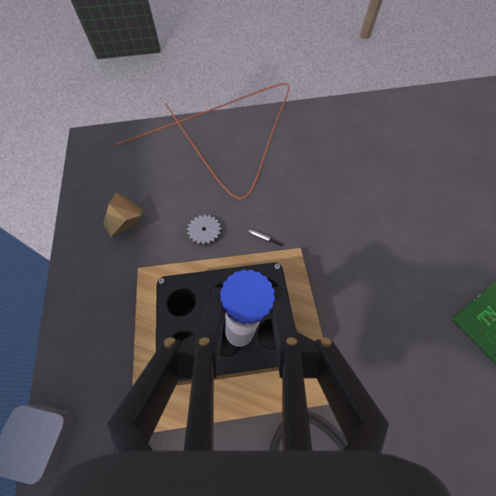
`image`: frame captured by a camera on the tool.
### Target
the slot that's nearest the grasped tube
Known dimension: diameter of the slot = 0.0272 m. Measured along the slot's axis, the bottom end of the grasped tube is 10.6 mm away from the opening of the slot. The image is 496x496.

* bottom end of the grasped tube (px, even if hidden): (239, 332)
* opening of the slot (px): (228, 339)
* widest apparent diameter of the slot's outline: 31 px
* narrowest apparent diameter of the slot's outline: 29 px
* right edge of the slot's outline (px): (242, 339)
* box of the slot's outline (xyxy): [213, 324, 242, 355]
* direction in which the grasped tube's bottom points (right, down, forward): [-0.07, 0.47, 0.88]
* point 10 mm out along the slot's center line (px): (227, 337)
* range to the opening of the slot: 27.2 cm
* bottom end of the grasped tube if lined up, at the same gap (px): (227, 337)
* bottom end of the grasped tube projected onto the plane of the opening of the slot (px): (239, 334)

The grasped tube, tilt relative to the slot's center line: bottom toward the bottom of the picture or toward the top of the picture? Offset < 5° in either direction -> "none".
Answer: none

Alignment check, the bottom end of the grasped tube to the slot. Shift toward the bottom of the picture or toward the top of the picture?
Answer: down

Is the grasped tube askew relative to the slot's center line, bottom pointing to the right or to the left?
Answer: left

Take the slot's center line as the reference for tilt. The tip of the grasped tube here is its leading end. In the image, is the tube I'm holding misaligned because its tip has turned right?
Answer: No
